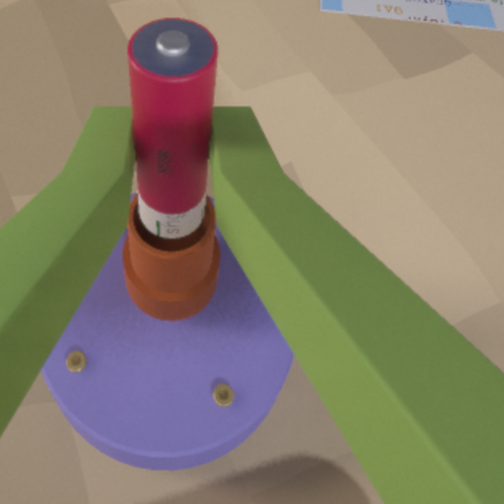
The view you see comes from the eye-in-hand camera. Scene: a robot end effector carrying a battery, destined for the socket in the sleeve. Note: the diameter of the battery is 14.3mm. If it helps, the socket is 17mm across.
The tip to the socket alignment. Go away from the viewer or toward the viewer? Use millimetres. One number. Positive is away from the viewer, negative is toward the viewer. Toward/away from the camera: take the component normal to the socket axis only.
-1
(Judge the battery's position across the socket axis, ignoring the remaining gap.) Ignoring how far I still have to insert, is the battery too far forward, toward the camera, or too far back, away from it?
It's too far back.
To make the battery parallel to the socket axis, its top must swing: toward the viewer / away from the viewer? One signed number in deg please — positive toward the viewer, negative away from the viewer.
-1
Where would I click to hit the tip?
(171, 208)
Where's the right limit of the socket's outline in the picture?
(210, 215)
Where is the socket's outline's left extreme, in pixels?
(132, 215)
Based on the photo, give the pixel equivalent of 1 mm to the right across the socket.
4.6
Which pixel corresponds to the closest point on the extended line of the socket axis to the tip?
(171, 213)
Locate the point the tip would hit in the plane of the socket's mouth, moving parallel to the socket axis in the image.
(171, 211)
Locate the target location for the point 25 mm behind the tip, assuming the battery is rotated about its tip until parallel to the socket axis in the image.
(172, 139)
